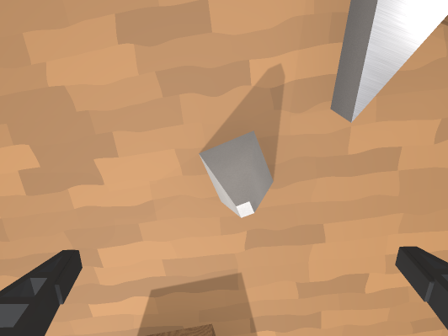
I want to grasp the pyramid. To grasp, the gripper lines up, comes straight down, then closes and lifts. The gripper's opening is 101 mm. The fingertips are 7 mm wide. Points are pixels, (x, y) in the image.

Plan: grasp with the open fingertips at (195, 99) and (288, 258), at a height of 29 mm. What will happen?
It's held firmly, and lifts cleanly.
